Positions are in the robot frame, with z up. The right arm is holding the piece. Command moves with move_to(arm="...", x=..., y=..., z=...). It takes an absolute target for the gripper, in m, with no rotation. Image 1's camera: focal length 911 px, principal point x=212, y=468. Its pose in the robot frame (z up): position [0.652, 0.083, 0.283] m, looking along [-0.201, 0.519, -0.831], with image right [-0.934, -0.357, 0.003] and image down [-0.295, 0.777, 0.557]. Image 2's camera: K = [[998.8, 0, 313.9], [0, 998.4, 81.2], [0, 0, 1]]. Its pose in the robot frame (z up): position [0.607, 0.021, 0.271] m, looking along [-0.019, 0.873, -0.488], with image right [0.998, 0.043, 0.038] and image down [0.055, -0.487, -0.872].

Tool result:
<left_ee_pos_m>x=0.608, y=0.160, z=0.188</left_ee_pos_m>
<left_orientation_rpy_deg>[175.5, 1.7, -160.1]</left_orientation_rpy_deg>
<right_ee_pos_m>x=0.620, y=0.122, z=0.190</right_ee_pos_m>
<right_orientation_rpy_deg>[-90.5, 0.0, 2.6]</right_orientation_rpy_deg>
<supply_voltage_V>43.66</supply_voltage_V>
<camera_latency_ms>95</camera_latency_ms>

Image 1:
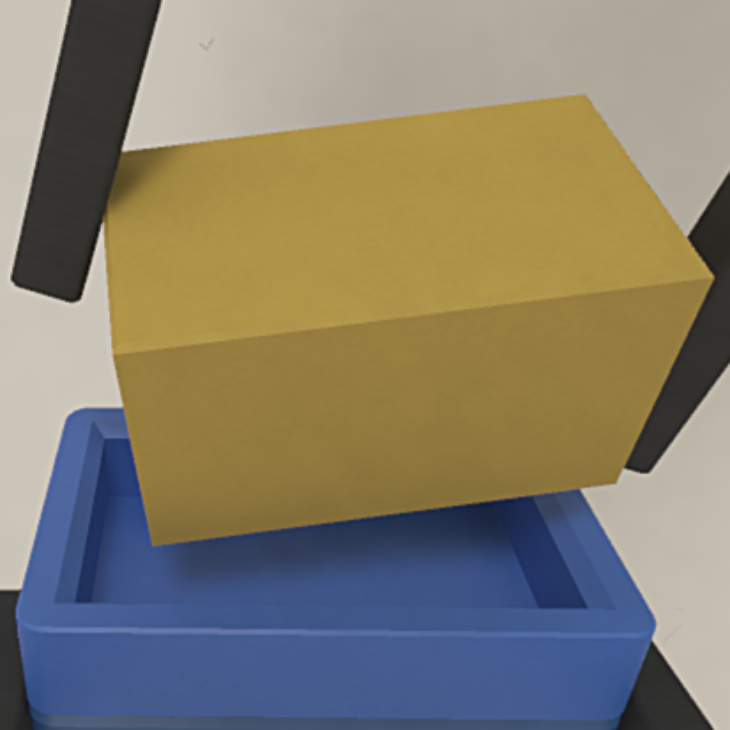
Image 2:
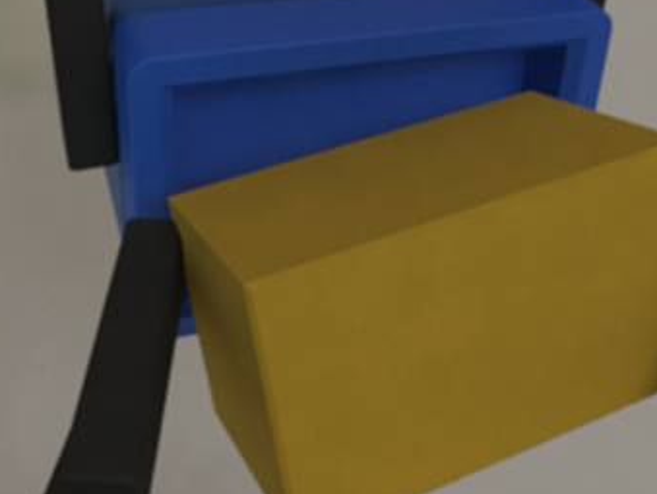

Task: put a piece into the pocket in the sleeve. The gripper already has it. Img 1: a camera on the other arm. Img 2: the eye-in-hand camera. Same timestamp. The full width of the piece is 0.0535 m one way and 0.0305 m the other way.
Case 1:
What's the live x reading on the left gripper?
0.608 m
